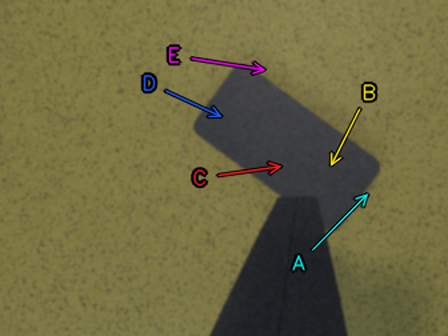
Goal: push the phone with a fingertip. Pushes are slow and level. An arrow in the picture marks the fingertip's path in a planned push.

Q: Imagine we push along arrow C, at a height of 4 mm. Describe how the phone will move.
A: It slides, and turns counterclockwise by about 10° (seen from above).
